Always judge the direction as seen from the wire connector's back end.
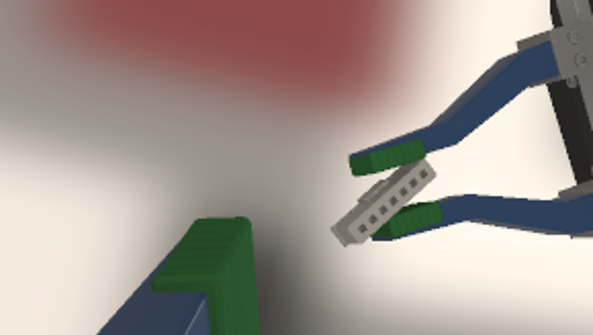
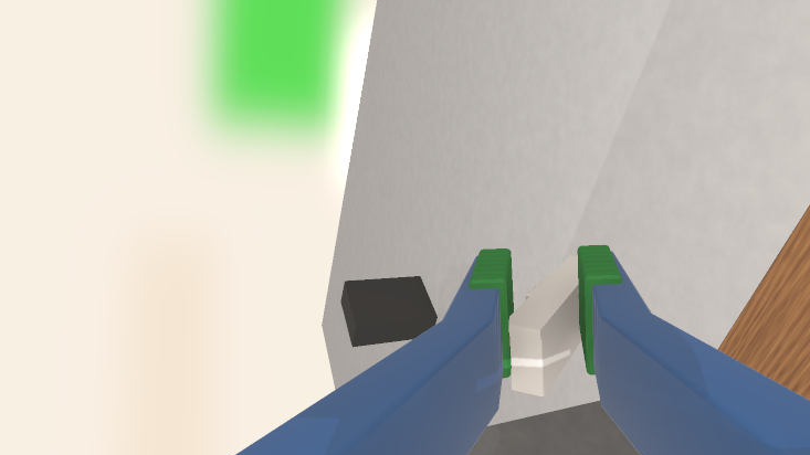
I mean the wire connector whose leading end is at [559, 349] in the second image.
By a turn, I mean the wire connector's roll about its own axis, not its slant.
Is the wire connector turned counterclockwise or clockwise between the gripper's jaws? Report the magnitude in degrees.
clockwise, 24°
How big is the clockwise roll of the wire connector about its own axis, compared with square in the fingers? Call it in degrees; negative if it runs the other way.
24
